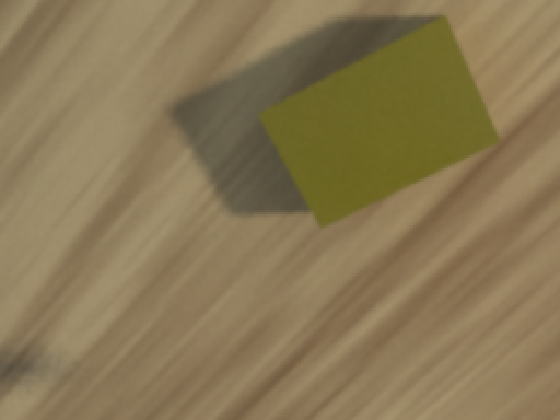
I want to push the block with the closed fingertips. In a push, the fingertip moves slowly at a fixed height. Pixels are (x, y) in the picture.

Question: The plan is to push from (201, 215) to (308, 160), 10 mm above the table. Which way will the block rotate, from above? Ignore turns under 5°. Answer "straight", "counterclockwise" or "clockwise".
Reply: straight
